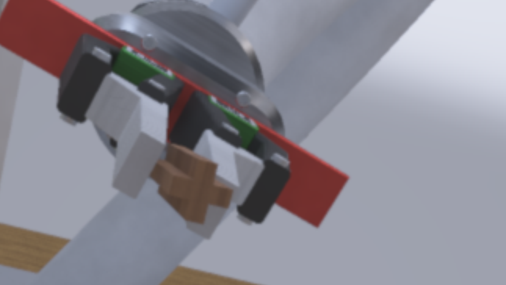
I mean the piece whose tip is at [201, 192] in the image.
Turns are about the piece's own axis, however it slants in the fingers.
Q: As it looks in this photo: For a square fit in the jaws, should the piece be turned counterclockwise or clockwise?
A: clockwise
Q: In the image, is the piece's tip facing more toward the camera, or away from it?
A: toward
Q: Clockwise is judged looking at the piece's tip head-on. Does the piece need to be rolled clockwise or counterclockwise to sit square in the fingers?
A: clockwise
